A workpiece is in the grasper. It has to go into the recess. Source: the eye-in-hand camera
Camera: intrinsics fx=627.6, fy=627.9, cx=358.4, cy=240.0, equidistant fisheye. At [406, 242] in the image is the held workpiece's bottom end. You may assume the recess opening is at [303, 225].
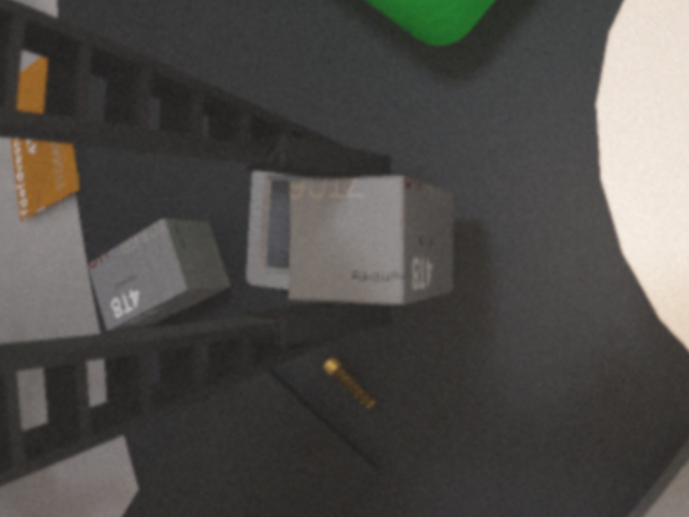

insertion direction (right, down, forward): [0.40, 0.01, 0.92]
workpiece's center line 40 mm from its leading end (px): [355, 240]
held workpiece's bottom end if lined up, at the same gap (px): [293, 225]
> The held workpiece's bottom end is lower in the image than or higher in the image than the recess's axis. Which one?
lower
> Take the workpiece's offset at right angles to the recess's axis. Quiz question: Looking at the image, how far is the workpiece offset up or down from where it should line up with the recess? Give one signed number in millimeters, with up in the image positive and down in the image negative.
-3.5 mm
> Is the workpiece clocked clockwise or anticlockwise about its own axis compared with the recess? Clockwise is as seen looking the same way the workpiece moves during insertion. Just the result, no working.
anticlockwise
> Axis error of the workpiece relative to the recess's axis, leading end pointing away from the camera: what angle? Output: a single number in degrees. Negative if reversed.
1
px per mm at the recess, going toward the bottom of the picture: 3.0
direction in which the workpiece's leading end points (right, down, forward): [0.38, 0.01, 0.93]
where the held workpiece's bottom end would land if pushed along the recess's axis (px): [413, 242]
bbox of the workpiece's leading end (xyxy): [363, 195, 451, 289]
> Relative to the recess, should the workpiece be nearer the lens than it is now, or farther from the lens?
Farther
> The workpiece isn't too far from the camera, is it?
No, it isn't.
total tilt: 1°
